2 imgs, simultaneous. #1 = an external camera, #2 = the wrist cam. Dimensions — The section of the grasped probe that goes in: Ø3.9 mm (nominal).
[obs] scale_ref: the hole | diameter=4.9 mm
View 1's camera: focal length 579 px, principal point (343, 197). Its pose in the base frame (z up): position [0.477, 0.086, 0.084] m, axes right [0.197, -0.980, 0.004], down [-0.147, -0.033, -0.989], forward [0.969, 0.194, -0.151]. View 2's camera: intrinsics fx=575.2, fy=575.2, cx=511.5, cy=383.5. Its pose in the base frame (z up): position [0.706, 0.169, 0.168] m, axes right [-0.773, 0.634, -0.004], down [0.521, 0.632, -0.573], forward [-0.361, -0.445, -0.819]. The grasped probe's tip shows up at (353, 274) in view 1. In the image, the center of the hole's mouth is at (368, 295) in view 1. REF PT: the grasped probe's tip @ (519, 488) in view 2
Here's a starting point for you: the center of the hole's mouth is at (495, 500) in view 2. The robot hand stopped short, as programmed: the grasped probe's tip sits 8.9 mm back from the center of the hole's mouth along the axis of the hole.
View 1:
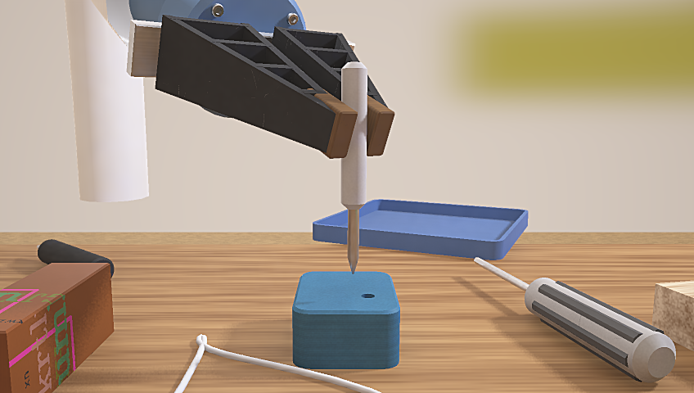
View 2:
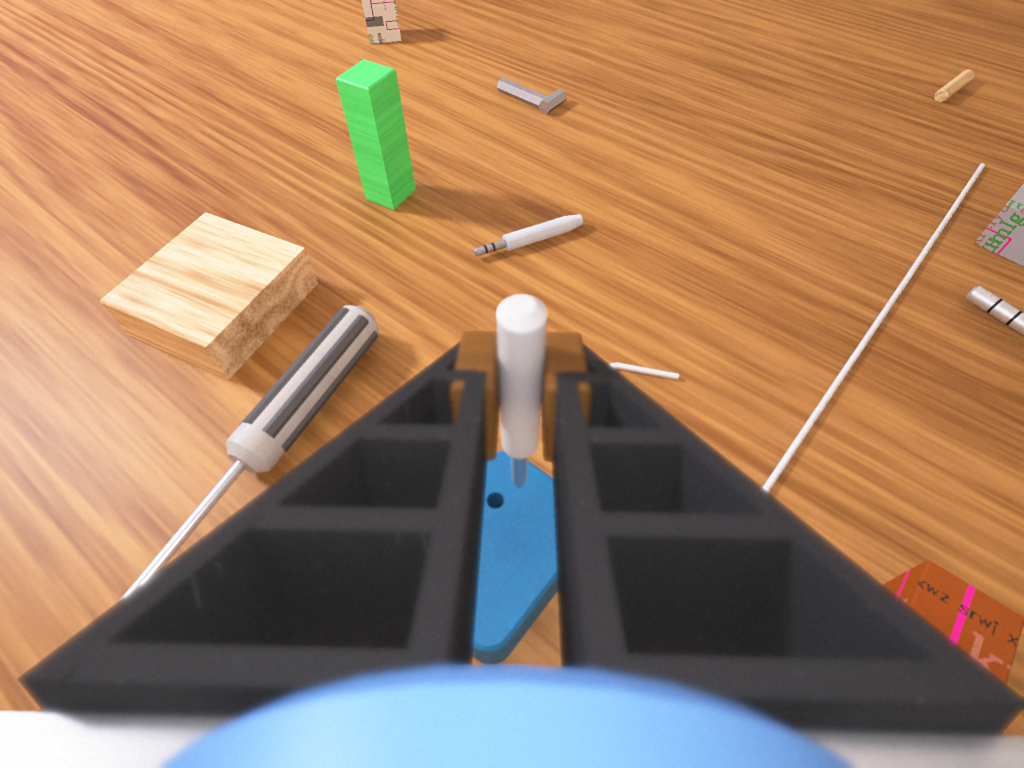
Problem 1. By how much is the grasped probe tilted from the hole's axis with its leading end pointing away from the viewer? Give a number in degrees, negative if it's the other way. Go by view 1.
0
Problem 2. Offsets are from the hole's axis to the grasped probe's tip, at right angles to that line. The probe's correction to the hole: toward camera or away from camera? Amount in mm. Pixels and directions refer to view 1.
Away from camera, 4.0 mm.
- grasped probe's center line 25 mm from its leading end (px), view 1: (353, 201)
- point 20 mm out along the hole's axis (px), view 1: (368, 239)
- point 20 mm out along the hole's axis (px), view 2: (493, 467)
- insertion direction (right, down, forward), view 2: [0.00, 0.57, 0.82]
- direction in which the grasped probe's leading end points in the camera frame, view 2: [0.00, 0.57, 0.82]
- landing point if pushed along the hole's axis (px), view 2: (519, 501)
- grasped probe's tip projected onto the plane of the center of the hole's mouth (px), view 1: (352, 299)
